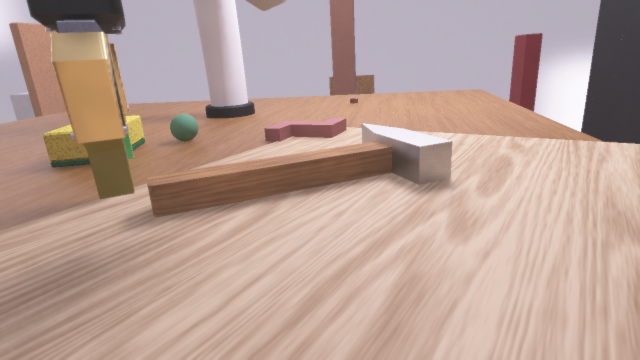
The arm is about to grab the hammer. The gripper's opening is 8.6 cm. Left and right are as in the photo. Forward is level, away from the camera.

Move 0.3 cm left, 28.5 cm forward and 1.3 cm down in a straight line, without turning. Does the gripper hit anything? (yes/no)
yes
